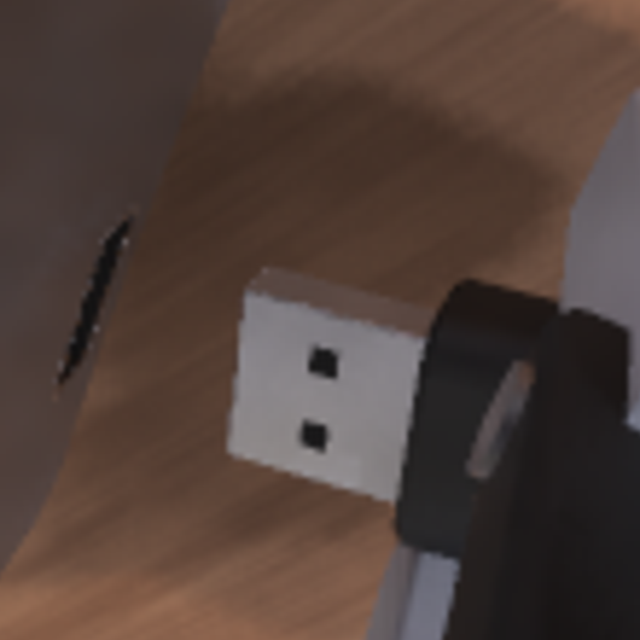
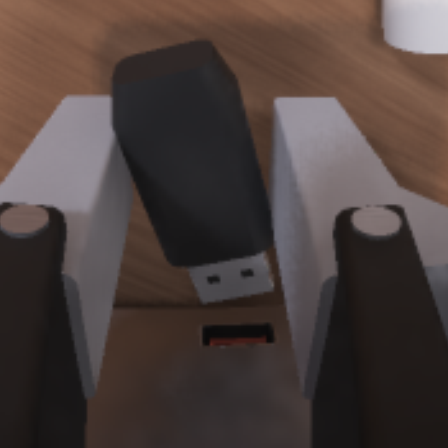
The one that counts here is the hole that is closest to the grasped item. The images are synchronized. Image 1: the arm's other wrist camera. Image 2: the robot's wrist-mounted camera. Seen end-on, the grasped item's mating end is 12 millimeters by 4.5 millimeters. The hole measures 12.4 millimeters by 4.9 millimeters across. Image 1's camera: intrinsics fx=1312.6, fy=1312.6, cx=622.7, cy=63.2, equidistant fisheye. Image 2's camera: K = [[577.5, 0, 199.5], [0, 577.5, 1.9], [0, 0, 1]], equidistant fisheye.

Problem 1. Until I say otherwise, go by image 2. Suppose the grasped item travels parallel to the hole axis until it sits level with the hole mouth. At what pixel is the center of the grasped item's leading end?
[234, 329]
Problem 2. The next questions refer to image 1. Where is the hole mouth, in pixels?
[93, 301]
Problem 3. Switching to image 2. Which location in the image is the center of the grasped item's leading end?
[237, 288]
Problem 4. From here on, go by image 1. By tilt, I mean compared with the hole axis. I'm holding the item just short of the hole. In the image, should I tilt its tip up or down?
Up
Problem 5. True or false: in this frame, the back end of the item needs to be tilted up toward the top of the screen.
False
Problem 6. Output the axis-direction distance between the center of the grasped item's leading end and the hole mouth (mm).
10.4 mm
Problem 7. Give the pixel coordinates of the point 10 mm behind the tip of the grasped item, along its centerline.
[394, 402]
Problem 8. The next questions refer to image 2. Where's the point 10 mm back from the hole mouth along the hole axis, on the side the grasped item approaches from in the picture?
[240, 294]
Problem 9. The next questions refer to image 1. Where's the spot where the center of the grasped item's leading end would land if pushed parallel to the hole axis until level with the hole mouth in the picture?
[102, 287]
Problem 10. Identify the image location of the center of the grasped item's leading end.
[246, 360]
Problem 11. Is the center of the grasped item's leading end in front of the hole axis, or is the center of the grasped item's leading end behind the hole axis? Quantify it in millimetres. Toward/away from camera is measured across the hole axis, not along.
behind, 0.7 mm
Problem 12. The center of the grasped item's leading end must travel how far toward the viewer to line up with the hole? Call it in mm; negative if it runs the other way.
0.7
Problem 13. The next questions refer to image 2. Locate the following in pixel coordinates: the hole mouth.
[238, 334]
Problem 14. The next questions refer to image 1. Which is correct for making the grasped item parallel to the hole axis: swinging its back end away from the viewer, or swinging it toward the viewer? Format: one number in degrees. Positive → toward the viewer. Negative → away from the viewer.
-13
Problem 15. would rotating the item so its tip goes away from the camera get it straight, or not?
no
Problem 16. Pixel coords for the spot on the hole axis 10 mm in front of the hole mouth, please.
[232, 372]
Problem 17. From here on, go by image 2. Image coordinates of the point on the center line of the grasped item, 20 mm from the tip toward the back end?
[207, 201]
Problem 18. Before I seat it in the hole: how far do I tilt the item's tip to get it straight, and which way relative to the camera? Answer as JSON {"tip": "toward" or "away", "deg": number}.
{"tip": "toward", "deg": 8}
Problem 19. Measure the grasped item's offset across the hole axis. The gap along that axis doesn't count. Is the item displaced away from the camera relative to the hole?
Yes
